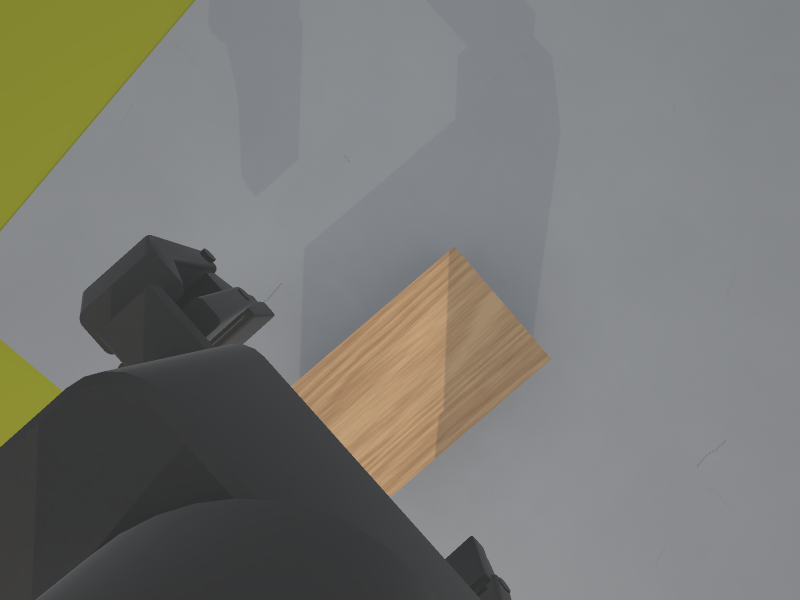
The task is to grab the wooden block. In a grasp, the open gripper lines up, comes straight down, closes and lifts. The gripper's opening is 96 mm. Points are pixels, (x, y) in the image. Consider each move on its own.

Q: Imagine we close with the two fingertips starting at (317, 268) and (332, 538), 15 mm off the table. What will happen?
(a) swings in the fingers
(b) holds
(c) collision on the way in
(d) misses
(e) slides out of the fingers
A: e

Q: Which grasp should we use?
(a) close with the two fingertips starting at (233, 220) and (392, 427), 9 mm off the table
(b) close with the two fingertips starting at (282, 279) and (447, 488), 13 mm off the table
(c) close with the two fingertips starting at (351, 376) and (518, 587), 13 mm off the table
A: (b)

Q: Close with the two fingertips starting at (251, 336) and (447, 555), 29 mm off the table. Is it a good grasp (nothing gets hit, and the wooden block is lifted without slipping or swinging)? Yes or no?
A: No

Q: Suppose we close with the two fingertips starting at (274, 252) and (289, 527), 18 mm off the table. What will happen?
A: It slips out as the fingers close.

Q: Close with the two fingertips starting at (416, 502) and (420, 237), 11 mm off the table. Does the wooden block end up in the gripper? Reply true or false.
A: true

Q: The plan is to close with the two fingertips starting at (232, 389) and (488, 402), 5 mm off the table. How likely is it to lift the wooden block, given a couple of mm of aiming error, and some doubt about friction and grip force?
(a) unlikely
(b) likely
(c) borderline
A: c

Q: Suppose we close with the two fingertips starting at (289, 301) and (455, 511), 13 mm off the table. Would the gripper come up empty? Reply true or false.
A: false

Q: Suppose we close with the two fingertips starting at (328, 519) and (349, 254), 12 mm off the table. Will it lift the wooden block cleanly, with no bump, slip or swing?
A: No

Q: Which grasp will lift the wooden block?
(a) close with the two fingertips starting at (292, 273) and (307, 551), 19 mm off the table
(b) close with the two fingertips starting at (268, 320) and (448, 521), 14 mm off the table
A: (b)
